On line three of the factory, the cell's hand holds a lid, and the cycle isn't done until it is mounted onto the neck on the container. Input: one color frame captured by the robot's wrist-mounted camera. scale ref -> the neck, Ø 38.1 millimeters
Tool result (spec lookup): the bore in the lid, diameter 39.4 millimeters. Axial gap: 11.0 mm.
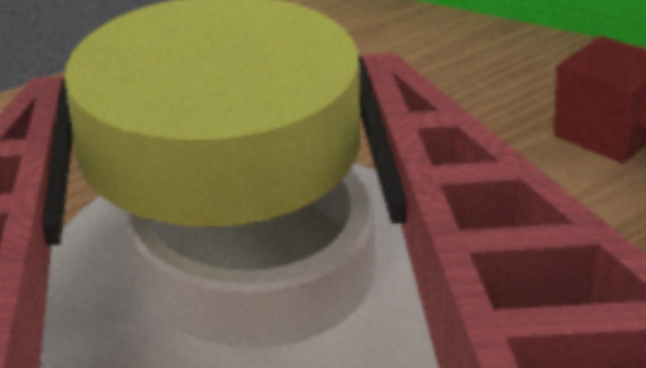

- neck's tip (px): (248, 201)
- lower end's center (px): (216, 137)
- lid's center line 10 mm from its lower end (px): (211, 79)
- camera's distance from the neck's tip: 16.1 cm
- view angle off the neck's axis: 53.7°
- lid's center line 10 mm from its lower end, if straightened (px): (211, 79)
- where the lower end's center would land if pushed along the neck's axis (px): (221, 198)
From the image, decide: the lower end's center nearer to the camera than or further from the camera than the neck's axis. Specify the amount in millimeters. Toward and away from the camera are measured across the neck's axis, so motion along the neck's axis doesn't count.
1.2 mm further
